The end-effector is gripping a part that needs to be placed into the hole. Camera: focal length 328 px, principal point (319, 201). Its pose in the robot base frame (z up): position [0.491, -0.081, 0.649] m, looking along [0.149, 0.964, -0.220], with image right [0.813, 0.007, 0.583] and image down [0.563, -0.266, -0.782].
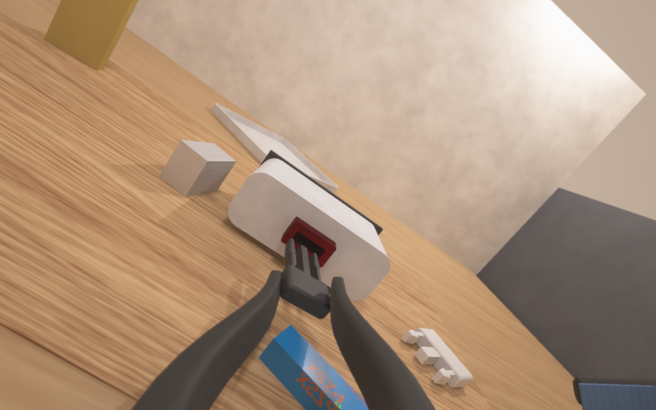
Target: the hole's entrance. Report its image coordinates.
(308, 244)
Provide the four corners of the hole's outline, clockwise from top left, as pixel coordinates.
(297, 231), (325, 250), (319, 258), (291, 239)
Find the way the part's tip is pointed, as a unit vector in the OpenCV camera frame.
[-0.10, -0.37, 0.92]
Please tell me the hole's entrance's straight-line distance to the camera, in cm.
19.7 cm
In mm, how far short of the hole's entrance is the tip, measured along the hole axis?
12.5 mm
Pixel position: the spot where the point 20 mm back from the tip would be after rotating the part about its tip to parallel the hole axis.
(298, 265)
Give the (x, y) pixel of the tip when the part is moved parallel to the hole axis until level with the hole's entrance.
(302, 241)
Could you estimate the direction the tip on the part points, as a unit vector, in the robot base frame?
[-0.15, 0.99, 0.03]
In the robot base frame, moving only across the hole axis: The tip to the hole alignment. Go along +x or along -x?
+x
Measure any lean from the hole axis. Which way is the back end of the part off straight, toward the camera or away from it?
Away from the camera, by 5.7°.
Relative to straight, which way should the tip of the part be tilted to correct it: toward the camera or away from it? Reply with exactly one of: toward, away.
away
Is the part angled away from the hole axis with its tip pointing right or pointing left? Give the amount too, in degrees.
6.9 deg left
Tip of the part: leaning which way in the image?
Left
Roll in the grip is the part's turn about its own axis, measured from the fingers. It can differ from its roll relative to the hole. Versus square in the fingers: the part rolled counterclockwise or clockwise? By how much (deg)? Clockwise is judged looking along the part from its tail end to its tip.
32.1 deg clockwise
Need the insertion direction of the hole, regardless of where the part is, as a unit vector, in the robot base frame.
[0.00, 1.00, 0.00]
